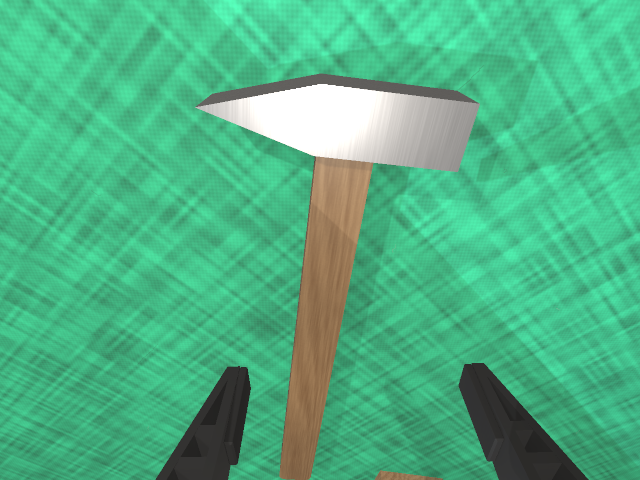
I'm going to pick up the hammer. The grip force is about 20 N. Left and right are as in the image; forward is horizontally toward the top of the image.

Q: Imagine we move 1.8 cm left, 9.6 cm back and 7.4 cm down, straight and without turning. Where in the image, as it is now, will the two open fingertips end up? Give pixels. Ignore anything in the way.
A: [253, 379] and [359, 377]

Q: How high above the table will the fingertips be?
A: 0.9 cm

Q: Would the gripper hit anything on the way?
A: No.

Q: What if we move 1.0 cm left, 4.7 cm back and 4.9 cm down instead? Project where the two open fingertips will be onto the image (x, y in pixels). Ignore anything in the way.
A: [254, 356] and [387, 354]

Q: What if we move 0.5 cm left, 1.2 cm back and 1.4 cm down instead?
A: [243, 366] and [425, 364]

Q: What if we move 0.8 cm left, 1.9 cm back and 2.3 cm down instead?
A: [243, 359] and [410, 356]

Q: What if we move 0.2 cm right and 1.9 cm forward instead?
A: [249, 331] and [480, 328]

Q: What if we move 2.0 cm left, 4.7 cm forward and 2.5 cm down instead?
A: [177, 199] and [394, 196]

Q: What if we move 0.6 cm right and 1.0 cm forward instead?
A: [265, 353] and [486, 350]

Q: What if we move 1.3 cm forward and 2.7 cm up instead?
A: [225, 439] and [510, 435]
